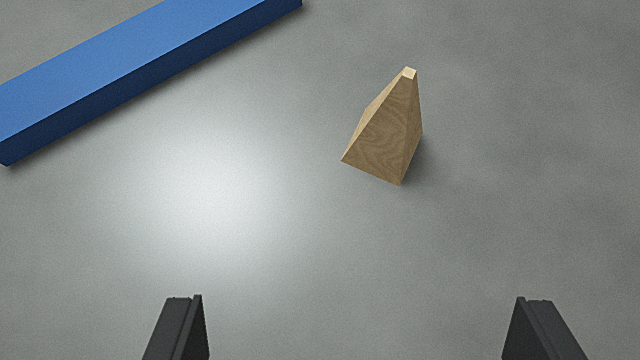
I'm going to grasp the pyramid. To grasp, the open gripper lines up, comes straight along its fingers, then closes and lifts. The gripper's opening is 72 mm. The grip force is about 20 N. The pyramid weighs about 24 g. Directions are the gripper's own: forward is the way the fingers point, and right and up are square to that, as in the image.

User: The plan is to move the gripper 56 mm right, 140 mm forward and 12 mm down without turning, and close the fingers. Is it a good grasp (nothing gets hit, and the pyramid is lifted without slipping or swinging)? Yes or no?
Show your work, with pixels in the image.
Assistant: Open fingertips: (375, 142) and (516, 143)
Their height above the table: 27 mm
Way in: a finger hits the pyramid at (378, 131).
Answer: No
